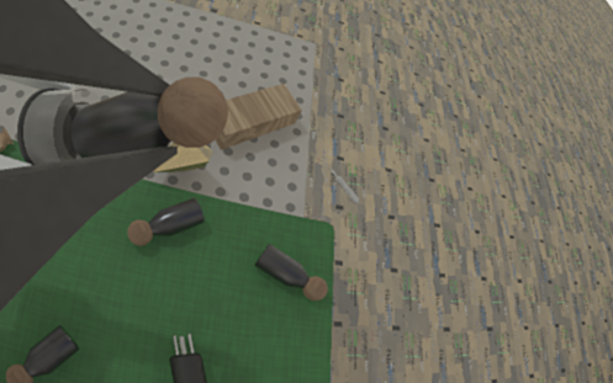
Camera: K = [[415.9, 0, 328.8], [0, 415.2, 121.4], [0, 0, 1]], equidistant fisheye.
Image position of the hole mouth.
x=83, y=132
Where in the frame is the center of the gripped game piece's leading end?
x=96, y=134
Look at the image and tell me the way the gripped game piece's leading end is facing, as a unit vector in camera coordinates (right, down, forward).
[-0.89, 0.14, 0.43]
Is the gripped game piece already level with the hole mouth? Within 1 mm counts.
No
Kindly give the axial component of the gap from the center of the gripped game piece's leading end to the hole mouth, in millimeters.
10 mm
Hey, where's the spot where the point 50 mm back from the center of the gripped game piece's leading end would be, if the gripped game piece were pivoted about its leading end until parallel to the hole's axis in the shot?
x=193, y=135
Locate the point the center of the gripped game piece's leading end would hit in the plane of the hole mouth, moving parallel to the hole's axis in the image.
x=81, y=134
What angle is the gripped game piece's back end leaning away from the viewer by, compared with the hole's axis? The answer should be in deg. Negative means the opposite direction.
-15.7
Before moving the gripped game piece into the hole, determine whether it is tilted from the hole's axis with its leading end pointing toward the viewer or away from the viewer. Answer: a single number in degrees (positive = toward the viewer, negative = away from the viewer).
-15.7
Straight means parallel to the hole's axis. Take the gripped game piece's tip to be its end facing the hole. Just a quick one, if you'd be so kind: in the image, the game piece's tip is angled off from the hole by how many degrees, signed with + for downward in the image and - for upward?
+7.2°
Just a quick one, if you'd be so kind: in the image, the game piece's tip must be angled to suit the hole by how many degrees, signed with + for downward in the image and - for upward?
-7.2°
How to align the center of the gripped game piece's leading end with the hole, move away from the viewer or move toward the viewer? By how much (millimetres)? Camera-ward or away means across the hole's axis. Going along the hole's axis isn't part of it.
Away, 2 mm
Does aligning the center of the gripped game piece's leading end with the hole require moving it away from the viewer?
Yes
